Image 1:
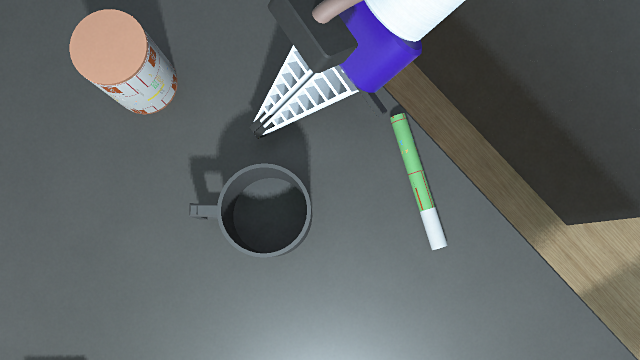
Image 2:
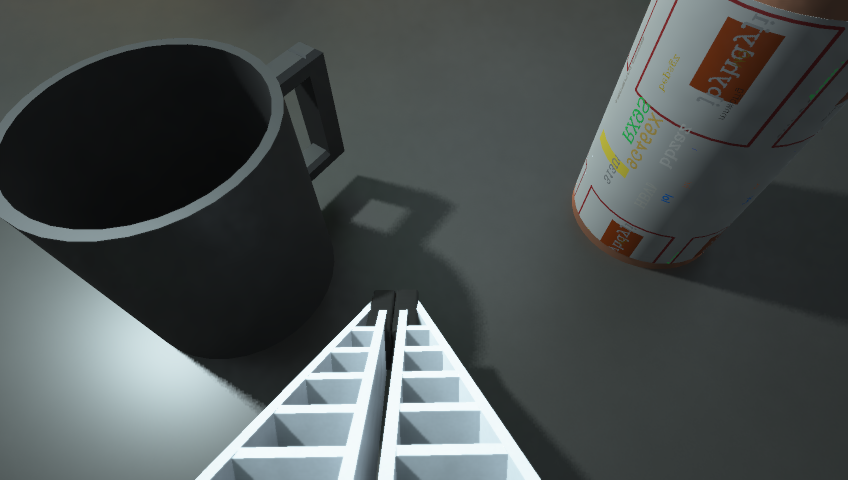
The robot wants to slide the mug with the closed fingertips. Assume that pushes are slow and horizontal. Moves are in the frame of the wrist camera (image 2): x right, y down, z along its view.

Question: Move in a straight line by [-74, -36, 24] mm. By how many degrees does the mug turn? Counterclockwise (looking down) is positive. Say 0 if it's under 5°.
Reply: 0

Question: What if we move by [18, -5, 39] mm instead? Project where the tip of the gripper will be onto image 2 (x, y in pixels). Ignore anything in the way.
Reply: [443, 282]

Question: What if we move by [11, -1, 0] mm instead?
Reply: [429, 305]
